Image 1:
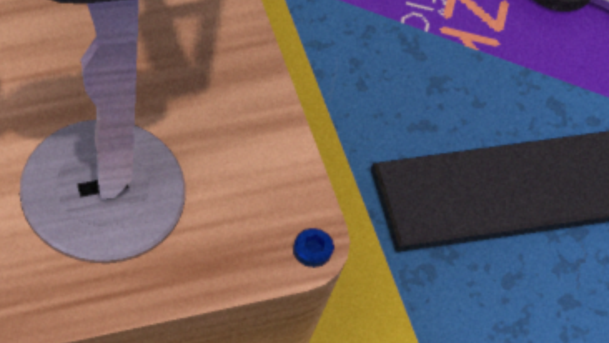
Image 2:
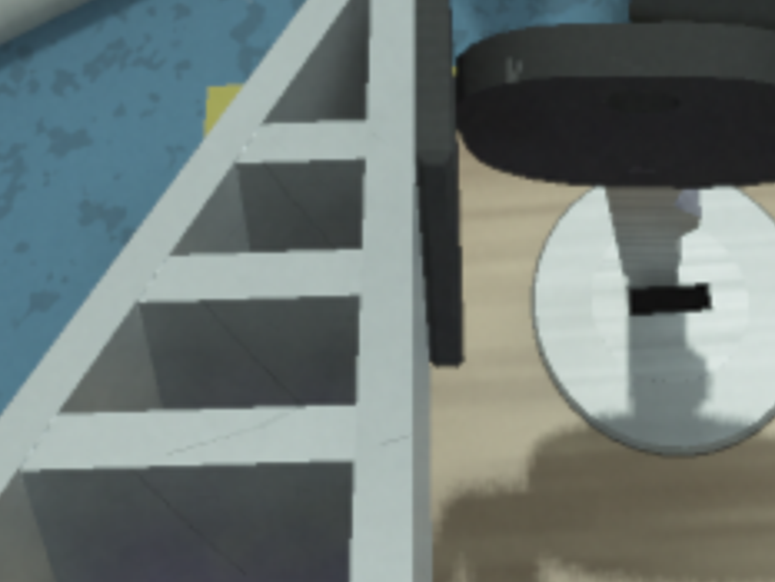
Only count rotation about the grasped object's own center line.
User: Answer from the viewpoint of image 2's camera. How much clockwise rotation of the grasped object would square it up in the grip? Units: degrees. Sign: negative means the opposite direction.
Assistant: -4
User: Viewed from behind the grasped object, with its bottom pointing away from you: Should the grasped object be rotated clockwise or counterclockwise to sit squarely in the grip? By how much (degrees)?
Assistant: 4 deg counterclockwise
